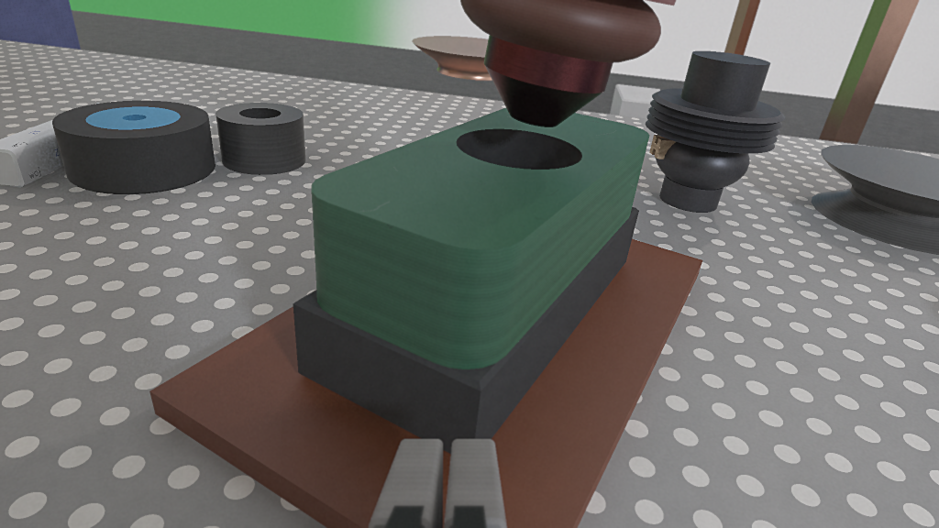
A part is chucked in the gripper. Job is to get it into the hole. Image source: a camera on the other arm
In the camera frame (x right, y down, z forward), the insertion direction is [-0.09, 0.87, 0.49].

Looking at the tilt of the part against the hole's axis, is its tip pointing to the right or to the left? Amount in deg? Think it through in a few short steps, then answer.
Tip at (533, 119)
20 mm back along its center line: (555, 30)
If it were straight, that would be at (546, 29)
The difference has a component of 9.1 px to the right
At about 4.54 px/mm, that's 9.1 / 4.54 = 2.0 mm
Its back end leans asin(2.0 / 20) = 6° that way, so its tip points to the left
=> Left, 6°
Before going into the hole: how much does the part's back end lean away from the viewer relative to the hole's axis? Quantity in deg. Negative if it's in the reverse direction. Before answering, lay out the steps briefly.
Tip at (533, 119)
20 mm back along its center line: (555, 30)
If it were straight, that would be at (546, 29)
The difference has a component of 0.2 px away from the viewer
At about 0.52 px/mm, that's 0.2 / 0.52 = 0.4 mm
Its back end leans asin(0.4 / 20) = 1° that way, so its tip points toward the viewer
=> 1
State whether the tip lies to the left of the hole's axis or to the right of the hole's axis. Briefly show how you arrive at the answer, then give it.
Tip at (533, 119), hole at (519, 147)
Gap along the axis ≈ 7.0 mm
Pushed straight in, it lands at (529, 148)
Its miss has a component of 10.4 px to the right
Scale that way ≈ 4.11 px/mm
Offset = 10.4 / 4.11 = 2.5 mm
=> Right
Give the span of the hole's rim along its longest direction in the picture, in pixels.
126 px
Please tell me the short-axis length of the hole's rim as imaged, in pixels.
38 px
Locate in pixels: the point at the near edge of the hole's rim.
(515, 168)
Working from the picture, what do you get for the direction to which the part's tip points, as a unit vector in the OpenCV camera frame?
[-0.19, 0.86, 0.47]
